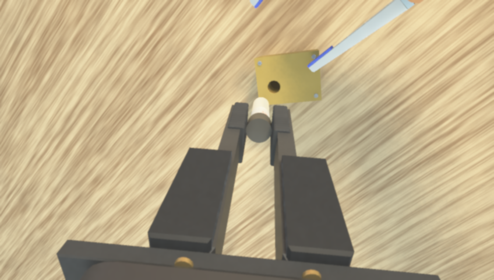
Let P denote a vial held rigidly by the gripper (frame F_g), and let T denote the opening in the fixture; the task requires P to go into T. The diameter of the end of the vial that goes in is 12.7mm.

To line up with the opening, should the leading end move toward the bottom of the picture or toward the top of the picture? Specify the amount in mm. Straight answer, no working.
up, 1.5 mm

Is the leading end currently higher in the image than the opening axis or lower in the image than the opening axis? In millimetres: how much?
lower, 1.5 mm

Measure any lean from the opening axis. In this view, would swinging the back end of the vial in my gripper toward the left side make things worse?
No

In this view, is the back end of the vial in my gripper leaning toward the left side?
No

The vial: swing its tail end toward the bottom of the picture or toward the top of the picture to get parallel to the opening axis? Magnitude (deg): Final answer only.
up, 1°

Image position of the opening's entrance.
(273, 87)

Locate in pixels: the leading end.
(261, 104)

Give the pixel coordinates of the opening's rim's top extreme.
(274, 80)

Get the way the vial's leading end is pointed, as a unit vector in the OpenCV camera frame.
[0.06, -0.34, 0.94]

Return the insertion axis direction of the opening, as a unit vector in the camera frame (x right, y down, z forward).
[0.19, -0.31, 0.93]

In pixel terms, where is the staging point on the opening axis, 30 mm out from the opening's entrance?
(270, 91)

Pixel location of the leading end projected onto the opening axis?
(262, 103)

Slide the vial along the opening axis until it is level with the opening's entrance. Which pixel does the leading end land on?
(272, 88)
